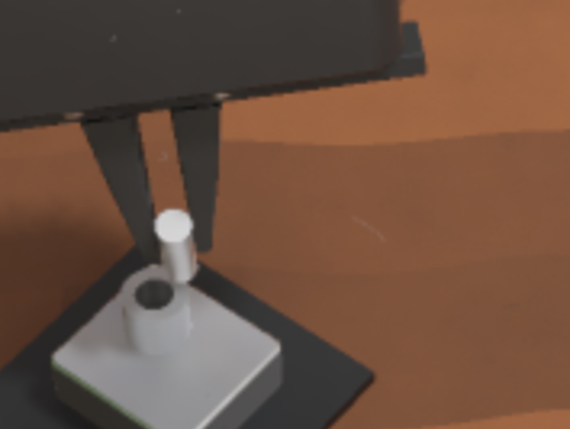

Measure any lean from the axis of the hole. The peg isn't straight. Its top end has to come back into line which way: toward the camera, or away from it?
away
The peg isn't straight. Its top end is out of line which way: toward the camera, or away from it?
toward
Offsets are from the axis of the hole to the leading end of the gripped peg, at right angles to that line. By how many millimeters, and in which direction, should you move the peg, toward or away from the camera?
4 mm toward the camera
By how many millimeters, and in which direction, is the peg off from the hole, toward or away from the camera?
4 mm away from the camera
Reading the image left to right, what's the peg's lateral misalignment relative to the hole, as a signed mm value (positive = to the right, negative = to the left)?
+7 mm
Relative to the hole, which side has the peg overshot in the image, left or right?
Right
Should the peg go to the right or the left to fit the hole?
It should go to the left.
